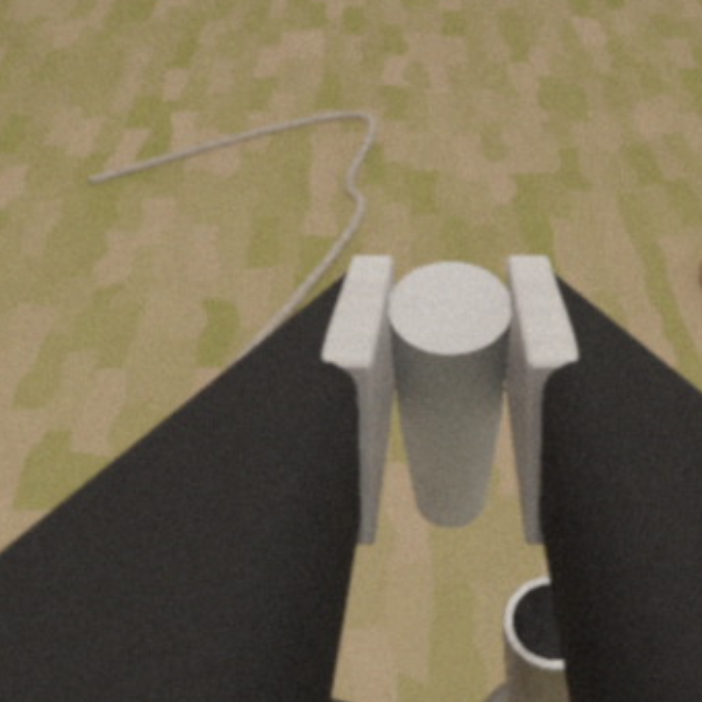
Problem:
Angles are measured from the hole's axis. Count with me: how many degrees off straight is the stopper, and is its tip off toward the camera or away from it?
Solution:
3 degrees, away from the camera.
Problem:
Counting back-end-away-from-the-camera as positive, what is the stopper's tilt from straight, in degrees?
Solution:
-3 degrees
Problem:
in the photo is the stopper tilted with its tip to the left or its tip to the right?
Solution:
left
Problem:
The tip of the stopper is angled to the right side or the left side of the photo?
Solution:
It is angled to the left side.
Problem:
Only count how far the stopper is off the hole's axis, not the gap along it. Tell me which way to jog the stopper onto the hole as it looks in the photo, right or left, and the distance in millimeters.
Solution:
Right, 16.7 millimeters
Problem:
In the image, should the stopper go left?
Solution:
No
